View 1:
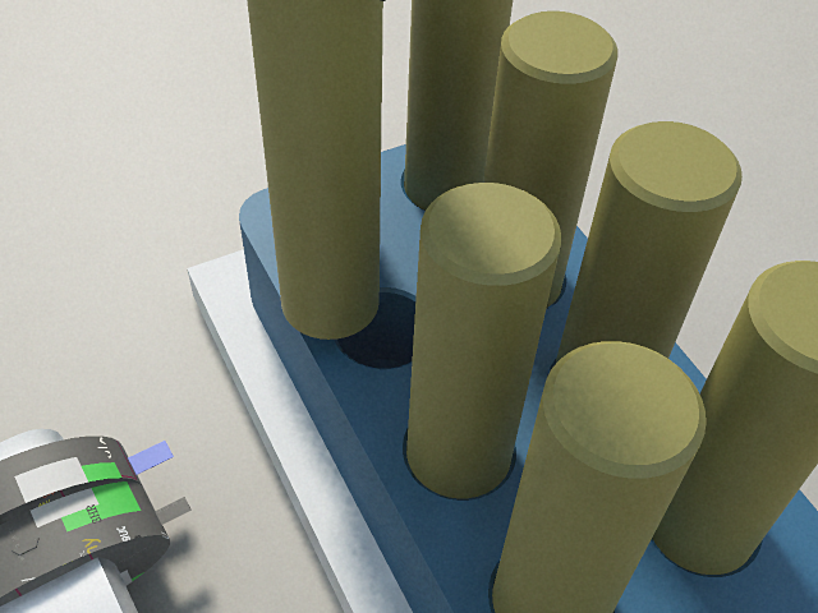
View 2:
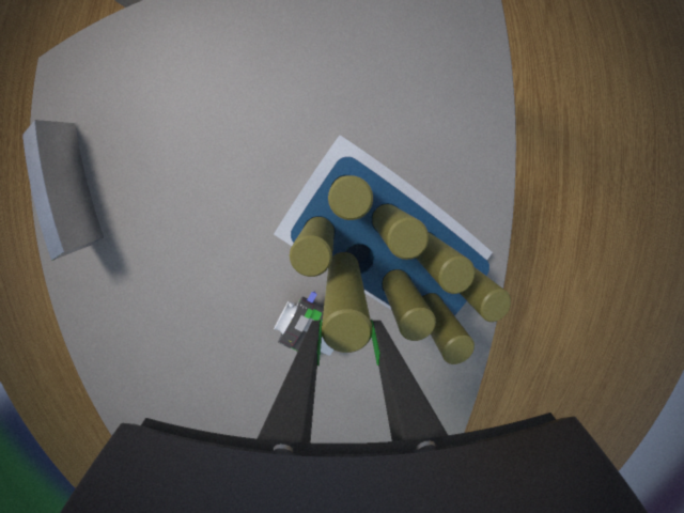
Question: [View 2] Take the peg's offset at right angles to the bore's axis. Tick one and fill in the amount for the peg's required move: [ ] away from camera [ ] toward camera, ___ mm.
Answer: Toward camera, 2.4 mm
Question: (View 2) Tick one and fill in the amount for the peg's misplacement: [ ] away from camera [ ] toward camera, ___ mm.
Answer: Away from camera, 2.4 mm
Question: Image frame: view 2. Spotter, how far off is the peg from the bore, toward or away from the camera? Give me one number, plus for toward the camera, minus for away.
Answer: -2.4 mm
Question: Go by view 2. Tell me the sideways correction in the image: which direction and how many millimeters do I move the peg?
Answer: Right, 13.2 mm
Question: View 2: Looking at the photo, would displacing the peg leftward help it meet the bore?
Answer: No
